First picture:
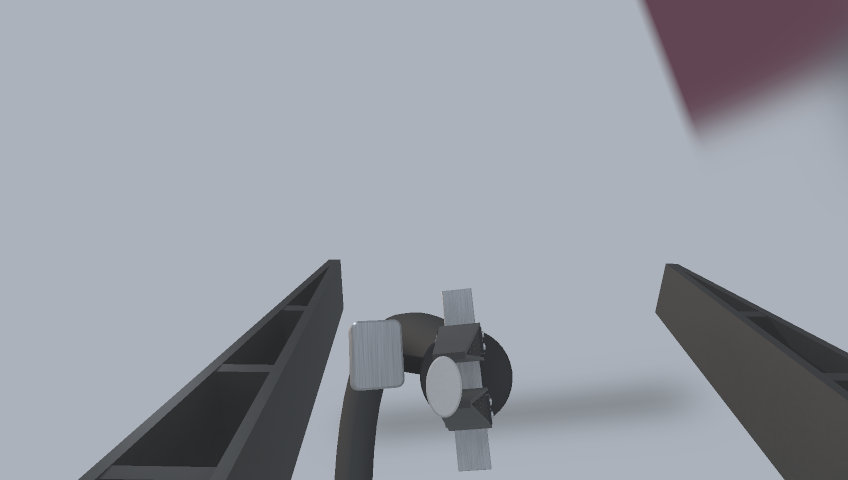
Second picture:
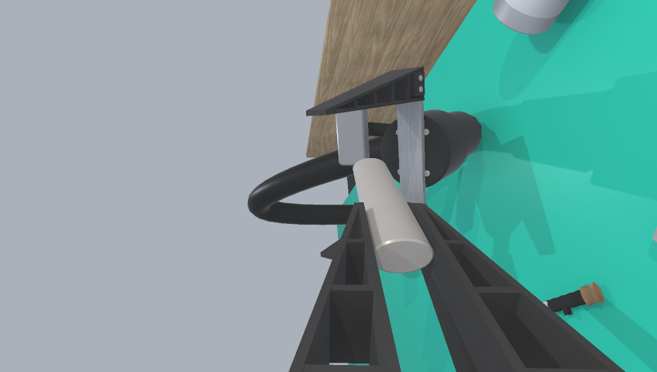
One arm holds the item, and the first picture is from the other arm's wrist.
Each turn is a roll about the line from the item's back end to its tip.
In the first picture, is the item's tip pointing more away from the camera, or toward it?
toward
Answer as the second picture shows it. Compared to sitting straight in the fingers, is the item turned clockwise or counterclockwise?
counterclockwise
